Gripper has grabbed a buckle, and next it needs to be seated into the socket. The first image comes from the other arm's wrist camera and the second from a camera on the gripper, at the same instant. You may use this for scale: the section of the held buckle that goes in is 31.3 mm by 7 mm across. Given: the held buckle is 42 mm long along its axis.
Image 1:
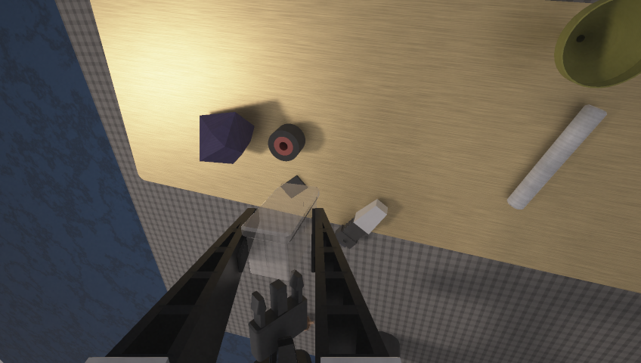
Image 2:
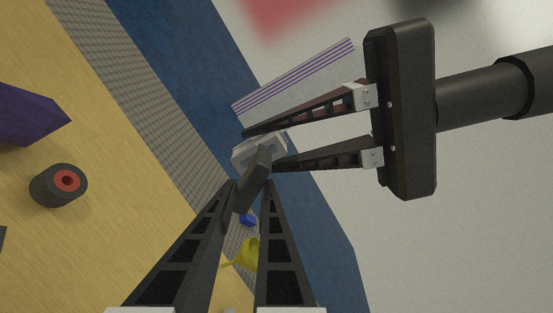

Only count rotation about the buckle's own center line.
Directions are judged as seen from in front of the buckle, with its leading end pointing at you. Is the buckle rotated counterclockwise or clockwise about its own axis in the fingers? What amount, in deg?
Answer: 28.5° counterclockwise

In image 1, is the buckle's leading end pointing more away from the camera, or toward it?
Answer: toward

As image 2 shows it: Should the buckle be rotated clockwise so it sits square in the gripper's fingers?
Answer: no

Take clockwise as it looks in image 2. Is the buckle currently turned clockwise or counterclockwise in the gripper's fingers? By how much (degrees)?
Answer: 28.5° clockwise

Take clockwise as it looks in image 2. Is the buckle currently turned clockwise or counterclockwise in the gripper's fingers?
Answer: clockwise
